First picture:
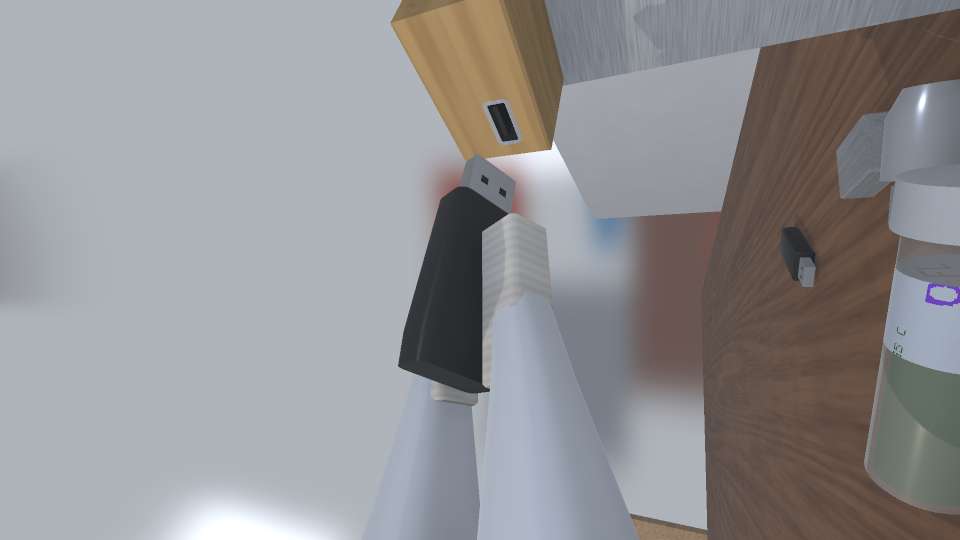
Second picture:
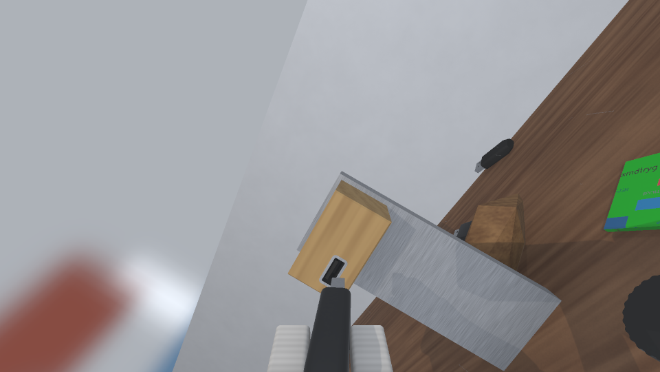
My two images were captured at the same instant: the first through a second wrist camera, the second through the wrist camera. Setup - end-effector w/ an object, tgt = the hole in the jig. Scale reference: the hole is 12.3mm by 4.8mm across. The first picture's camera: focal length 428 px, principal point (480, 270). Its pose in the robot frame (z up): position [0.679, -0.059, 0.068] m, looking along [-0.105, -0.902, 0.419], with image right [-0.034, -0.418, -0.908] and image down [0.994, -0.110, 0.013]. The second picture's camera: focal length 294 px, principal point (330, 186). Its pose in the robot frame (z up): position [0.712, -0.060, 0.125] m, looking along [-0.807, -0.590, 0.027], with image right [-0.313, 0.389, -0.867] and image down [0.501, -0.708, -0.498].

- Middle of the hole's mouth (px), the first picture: (503, 123)
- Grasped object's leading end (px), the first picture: (491, 171)
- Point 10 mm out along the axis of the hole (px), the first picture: (496, 150)
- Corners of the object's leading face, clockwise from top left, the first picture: (465, 162), (477, 152), (516, 181), (504, 189)
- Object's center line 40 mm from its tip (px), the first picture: (457, 332)
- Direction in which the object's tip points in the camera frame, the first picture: [0.17, -0.86, 0.49]
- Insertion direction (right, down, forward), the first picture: [0.21, -0.86, 0.47]
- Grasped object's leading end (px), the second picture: (338, 293)
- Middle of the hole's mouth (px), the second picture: (333, 271)
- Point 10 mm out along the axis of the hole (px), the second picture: (330, 283)
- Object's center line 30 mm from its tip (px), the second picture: (330, 355)
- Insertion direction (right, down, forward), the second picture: [0.12, -0.16, 0.98]
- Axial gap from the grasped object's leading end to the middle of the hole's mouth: 21.2 mm
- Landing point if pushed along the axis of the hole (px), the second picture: (342, 267)
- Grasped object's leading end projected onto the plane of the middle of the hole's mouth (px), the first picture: (507, 109)

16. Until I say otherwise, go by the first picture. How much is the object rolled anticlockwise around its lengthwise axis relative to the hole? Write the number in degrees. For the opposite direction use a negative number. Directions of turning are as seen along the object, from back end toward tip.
29

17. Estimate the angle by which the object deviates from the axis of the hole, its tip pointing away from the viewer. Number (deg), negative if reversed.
1

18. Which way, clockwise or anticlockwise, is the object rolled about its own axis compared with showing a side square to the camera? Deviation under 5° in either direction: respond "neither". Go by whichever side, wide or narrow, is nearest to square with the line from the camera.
Clockwise

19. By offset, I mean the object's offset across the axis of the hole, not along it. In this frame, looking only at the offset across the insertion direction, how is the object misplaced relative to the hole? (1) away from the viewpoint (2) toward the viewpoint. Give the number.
2

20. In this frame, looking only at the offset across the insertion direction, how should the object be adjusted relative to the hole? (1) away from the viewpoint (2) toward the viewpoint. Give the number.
1

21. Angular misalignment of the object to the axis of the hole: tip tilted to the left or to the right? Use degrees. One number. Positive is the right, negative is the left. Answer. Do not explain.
-2

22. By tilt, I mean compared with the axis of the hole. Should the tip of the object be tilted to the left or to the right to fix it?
The tip should be tilted to the right.

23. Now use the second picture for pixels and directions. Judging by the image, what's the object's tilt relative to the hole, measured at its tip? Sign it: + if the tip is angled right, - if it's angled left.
-2°
